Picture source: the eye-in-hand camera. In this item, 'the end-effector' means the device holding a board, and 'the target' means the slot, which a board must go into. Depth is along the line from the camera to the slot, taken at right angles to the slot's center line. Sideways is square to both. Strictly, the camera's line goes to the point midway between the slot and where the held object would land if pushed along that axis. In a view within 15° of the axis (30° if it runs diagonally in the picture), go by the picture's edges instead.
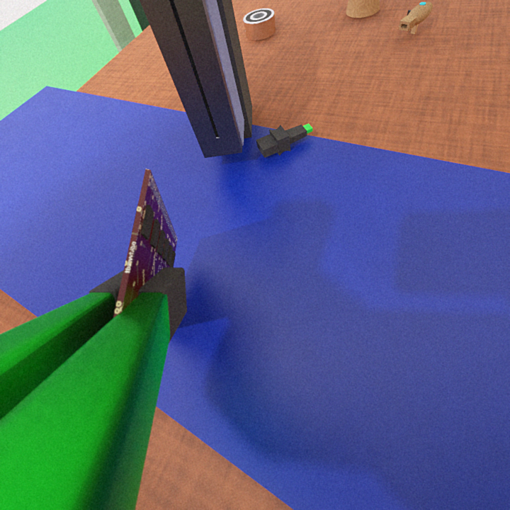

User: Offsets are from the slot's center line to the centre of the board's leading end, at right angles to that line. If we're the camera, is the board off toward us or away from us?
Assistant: away from us

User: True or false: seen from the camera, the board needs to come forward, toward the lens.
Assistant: True

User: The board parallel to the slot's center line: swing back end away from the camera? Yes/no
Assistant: No

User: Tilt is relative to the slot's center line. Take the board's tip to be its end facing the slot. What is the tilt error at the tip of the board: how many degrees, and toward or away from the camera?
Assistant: 20° toward the camera

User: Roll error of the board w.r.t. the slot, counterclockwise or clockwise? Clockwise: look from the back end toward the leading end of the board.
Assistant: Clockwise

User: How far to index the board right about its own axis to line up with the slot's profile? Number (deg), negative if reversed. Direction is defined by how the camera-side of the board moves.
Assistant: -21

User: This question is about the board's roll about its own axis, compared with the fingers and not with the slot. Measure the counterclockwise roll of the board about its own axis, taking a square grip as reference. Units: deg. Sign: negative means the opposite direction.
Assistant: -10
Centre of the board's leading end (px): (166,214)
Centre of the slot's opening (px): (194,69)
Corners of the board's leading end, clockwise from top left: (146,171), (152,172), (177,237), (174,236)
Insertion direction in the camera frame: [0.00, -0.86, 0.51]
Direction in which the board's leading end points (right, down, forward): [0.11, -0.97, 0.21]
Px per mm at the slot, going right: 2.0
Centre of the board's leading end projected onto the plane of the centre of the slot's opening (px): (189,105)
